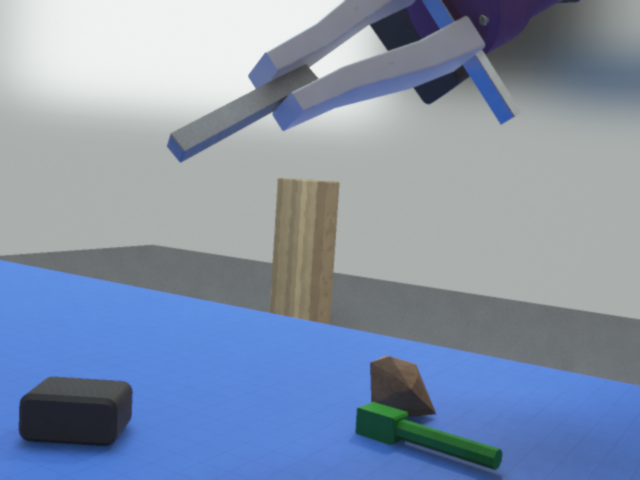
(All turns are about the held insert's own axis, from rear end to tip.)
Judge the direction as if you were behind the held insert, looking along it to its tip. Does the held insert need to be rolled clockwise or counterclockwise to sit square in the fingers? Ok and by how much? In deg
counterclockwise, 11°
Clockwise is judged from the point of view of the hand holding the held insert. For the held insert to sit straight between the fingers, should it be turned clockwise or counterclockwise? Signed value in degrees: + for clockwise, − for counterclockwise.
-11
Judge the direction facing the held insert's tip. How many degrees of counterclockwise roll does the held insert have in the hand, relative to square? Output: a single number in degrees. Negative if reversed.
11
